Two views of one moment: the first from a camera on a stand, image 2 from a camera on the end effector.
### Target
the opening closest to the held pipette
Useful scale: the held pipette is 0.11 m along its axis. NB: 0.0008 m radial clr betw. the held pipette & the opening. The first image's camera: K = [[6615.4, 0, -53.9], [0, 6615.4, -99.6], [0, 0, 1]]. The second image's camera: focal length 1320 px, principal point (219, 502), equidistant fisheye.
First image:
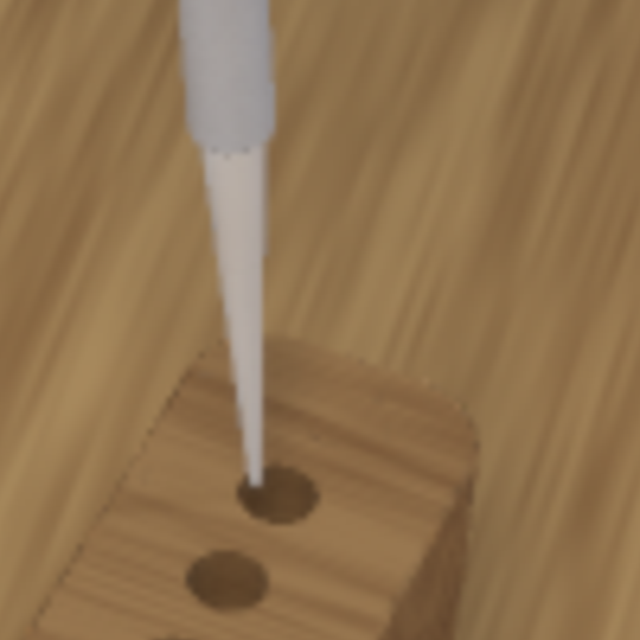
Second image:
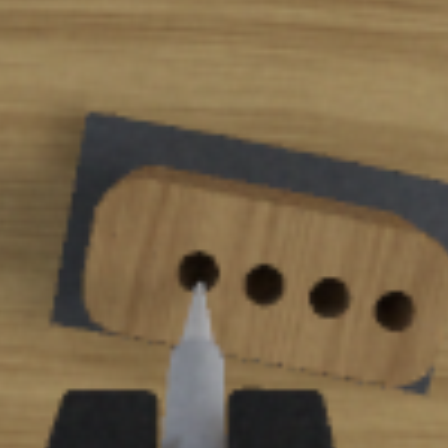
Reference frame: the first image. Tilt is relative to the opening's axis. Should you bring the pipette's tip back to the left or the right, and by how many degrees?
The left, 7°

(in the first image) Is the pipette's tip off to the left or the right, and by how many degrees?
The right, 7°

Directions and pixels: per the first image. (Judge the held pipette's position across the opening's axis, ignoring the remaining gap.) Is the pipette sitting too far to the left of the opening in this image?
Yes

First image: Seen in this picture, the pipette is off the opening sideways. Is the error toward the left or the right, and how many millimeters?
Toward the left, 1.9 mm

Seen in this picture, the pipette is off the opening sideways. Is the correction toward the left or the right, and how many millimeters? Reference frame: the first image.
Toward the right, 1.9 mm
